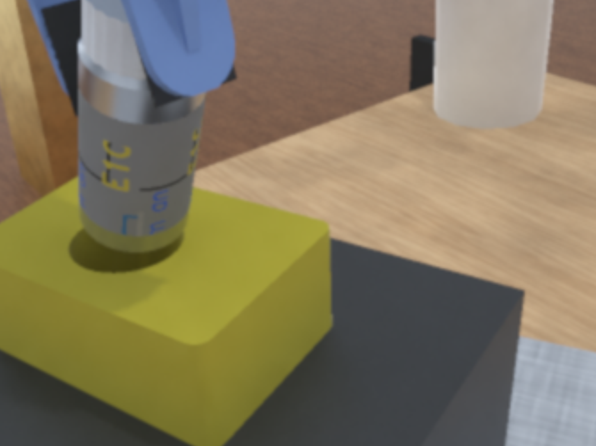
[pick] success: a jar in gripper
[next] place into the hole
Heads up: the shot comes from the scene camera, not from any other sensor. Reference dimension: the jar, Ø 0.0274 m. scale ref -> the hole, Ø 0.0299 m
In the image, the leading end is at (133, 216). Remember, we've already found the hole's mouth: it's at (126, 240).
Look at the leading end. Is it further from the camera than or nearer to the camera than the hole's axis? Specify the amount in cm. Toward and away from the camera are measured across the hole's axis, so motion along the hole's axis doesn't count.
Nearer, 0.07 cm
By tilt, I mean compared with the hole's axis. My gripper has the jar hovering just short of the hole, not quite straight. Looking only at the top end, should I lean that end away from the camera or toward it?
Away from the camera.
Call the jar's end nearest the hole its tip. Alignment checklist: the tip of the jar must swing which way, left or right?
right
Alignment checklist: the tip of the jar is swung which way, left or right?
left
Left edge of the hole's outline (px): (68, 250)
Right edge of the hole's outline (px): (183, 230)
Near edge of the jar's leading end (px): (137, 251)
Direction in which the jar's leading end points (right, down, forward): [-0.08, 0.68, 0.73]
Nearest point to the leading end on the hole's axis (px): (122, 216)
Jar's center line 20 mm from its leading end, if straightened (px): (121, 144)
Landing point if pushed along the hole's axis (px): (137, 240)
